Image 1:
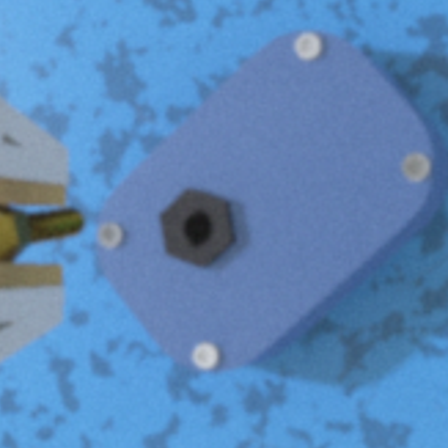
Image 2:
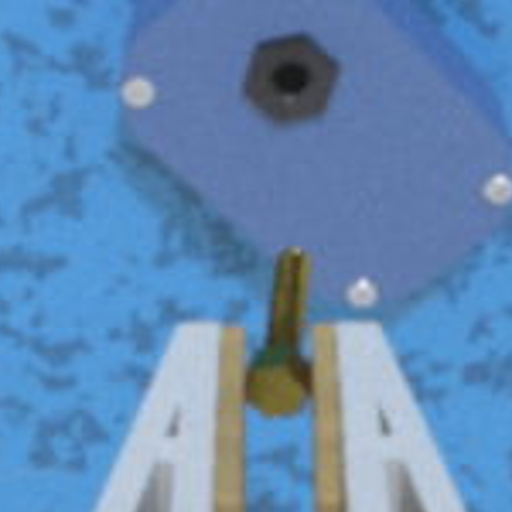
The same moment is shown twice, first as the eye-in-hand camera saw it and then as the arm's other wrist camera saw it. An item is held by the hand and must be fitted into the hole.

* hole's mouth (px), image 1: [195, 227]
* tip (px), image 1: [71, 221]
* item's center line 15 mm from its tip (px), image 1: [19, 230]
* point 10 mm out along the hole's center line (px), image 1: [172, 226]
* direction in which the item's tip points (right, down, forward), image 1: [0.38, -0.03, 0.92]
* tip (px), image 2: [294, 261]
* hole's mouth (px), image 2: [291, 82]
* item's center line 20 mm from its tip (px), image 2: [278, 378]
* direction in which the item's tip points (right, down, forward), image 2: [0.09, -0.64, 0.76]
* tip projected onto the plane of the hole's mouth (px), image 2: [289, 77]
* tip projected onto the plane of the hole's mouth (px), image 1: [190, 228]
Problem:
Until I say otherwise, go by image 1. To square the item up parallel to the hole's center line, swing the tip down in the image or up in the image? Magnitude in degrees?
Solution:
down, 5 degrees
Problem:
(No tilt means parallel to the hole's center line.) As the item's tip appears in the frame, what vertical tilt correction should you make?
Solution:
Tip tilted down
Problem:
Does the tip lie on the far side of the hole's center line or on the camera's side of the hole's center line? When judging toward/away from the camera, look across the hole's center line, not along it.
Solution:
far side
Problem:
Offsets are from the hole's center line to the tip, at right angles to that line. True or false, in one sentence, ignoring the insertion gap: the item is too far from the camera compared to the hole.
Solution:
True, it is too far from the camera.
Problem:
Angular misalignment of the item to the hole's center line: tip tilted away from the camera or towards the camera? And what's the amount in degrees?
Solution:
away, 2 degrees
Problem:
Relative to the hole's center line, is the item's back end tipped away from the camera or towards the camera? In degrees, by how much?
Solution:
towards, 2 degrees
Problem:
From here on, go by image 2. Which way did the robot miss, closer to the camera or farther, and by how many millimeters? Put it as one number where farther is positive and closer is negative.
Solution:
-0.7 mm
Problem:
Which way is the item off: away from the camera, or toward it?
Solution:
toward
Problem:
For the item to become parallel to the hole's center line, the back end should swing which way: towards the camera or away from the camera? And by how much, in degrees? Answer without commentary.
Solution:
towards, 2 degrees
